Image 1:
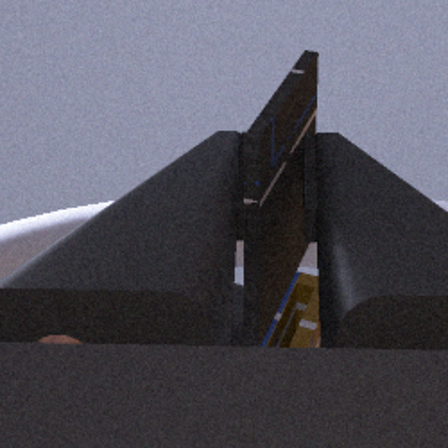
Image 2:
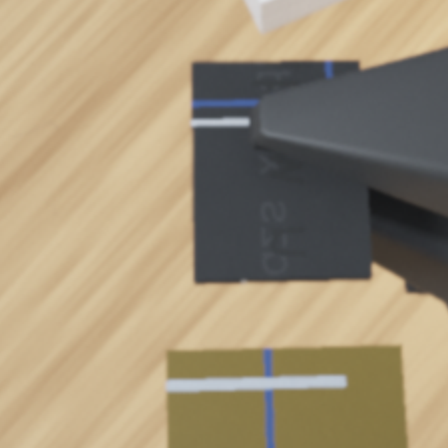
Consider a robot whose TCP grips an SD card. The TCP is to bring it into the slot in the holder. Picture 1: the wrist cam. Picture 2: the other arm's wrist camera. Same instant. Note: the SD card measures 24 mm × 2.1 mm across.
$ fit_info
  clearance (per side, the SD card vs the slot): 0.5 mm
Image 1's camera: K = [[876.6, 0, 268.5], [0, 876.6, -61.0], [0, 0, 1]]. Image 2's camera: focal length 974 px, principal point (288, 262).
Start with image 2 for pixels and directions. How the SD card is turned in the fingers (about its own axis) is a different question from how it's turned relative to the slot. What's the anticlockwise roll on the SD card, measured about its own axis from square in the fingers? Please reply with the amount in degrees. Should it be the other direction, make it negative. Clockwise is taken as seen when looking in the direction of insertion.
-18.7

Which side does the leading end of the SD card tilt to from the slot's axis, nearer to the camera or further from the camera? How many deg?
0.0°

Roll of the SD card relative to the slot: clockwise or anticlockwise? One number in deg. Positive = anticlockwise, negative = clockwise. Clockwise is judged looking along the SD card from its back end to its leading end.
0.0
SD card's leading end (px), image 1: (281, 288)
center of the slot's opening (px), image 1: (280, 341)
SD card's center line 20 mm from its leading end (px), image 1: (283, 168)
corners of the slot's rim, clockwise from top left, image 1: (296, 282), (315, 287), (261, 411), (239, 404)
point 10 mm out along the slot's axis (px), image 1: (281, 285)
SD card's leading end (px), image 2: (283, 281)
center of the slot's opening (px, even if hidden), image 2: (283, 353)
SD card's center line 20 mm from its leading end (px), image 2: (278, 141)
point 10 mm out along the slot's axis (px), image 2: (281, 279)
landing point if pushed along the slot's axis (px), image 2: (285, 353)
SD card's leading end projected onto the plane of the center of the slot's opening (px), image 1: (280, 342)
